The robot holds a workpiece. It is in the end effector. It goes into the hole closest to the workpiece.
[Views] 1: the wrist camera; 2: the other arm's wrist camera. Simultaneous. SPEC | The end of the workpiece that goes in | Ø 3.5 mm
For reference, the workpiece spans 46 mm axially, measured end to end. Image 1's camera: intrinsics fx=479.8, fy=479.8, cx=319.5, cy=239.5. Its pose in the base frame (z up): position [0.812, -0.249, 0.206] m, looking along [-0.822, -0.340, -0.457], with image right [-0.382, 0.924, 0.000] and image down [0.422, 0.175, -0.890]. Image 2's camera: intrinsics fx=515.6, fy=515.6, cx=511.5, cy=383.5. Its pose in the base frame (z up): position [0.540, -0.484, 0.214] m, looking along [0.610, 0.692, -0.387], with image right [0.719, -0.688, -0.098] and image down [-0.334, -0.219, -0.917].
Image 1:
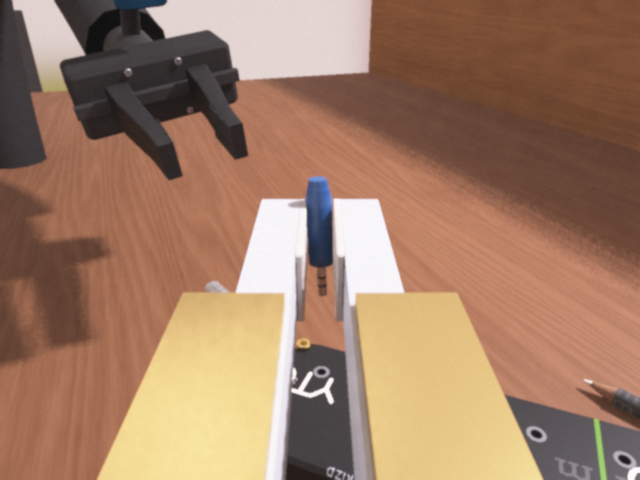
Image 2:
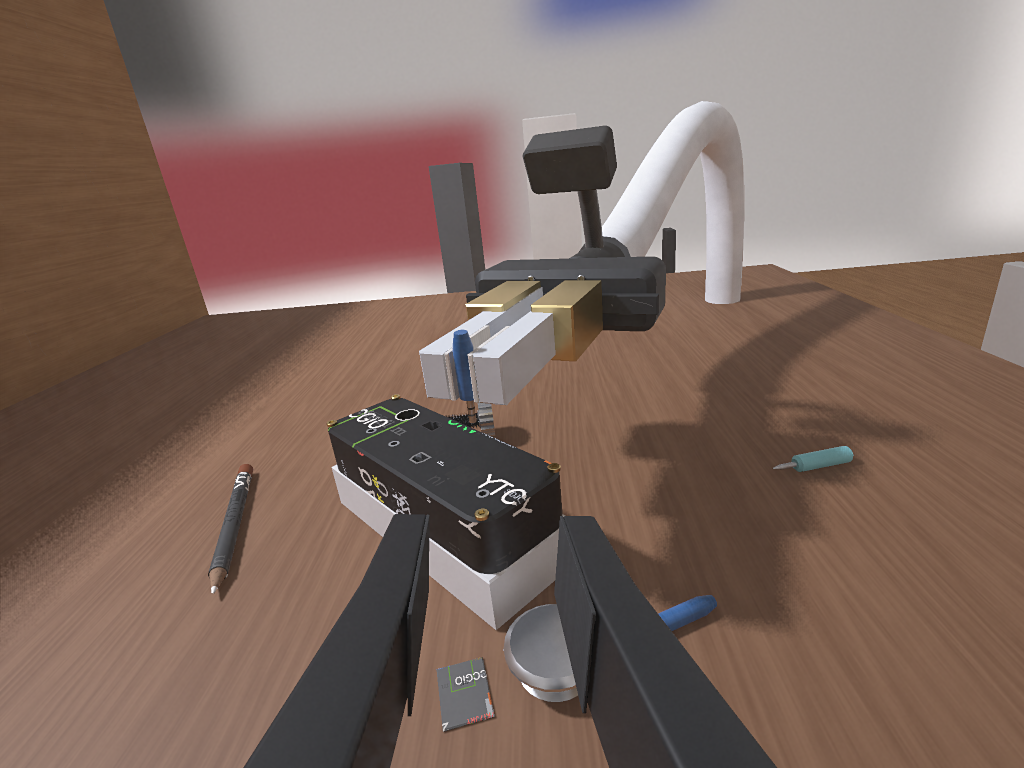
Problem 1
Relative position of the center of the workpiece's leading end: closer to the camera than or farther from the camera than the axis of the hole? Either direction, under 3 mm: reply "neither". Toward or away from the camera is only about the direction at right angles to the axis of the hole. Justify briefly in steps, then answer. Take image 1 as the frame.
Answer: Image 1: tip at [322, 294], hole at [321, 371]
Image 2: tip at [473, 422], hole at [482, 493]
Let g be the gap along the axis, d the offset away from image 1's camera, and s the offset to the right in image 1
s ≈ 0.4 mm
In image 1 it looks 28.3 mm out along the axis: 0.74 g + 0.68 d = 28.3
In image 2 it looks 33.5 mm out along the axis: 0.83 g - 0.48 d + 0.3 s = 33.5
Solving: g = 39.5 mm, d = -1.3 mm
Answer: neither
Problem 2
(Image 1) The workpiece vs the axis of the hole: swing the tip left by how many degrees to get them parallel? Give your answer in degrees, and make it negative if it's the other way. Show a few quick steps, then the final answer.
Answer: Tip at [322, 294]
30 mm back along its center line: [319, 221]
If it were straight, that would be at [322, 223]
The difference has a component of 3.5 px left
At about 2.83 px/mm, that's 3.5 / 2.83 = 1.2 mm
Its upper end leans asin(1.2 / 30) = 2° that way, so its tip points right
Answer: 2
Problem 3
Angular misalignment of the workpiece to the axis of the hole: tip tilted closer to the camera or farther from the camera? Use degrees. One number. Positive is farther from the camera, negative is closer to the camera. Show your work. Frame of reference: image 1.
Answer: Tip at [322, 294]
30 mm back along its center line: [319, 221]
If it were straight, that would be at [322, 223]
The difference has a component of 2.0 px farther from the camera
At about 1.2 px/mm, that's 2.0 / 1.2 = 1.7 mm
Its upper end leans asin(1.7 / 30) = 3° that way, so its tip points closer to the camera
Answer: -3
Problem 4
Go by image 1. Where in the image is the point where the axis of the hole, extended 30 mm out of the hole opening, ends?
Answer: [321, 313]
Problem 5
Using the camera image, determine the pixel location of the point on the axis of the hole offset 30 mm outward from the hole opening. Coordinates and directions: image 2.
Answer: [475, 441]
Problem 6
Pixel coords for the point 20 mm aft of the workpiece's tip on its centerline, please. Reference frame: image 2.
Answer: [467, 384]
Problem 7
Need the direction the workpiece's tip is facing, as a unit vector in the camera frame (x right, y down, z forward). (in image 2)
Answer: [0.08, 0.89, 0.45]
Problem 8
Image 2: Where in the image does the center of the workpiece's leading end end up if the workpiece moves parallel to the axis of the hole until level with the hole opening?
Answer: [483, 491]
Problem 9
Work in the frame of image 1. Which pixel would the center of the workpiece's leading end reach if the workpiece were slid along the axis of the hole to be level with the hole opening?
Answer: [322, 374]
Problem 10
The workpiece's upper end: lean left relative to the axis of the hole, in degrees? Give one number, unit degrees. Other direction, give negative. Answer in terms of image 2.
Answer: 0
